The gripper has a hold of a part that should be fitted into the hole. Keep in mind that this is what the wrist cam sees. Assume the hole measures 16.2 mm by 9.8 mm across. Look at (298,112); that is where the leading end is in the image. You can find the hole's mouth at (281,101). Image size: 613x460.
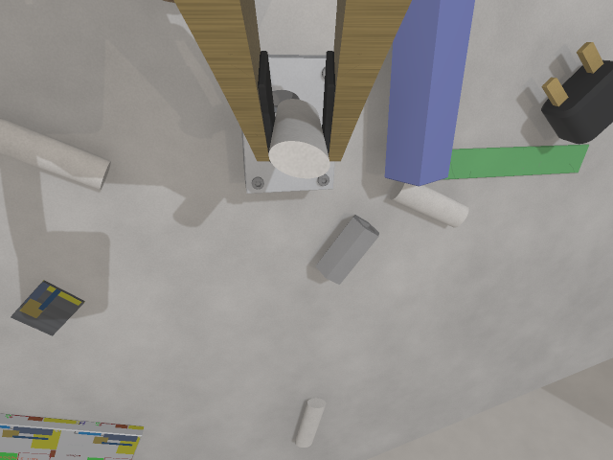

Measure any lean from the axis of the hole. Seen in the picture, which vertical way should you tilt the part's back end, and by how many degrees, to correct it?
Up, 2°
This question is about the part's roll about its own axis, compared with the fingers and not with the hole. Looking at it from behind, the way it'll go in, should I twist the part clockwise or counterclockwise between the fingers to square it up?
counterclockwise
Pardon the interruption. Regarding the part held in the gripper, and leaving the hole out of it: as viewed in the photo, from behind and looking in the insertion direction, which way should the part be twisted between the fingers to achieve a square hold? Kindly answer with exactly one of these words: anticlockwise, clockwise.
anticlockwise
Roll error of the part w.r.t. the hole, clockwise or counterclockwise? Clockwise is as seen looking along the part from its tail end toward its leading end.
Clockwise
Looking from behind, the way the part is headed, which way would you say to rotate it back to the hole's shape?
Counterclockwise.
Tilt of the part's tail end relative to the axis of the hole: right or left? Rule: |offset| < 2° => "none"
Left
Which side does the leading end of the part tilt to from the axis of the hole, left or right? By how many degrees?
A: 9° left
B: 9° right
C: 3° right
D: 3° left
B
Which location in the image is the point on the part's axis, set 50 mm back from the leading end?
(299,158)
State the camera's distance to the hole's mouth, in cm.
16.6 cm
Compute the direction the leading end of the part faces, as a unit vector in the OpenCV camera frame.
[-0.03, -0.51, 0.86]
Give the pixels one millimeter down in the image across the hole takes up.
2.4
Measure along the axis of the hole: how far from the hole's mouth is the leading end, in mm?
Hard to tell from nearly end-on: roughly 12 to 30 mm. A look from the side would settle it.
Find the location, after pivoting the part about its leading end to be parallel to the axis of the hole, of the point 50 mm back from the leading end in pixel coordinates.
(332,151)
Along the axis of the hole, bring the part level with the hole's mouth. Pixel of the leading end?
(288,101)
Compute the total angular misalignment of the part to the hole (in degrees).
10°
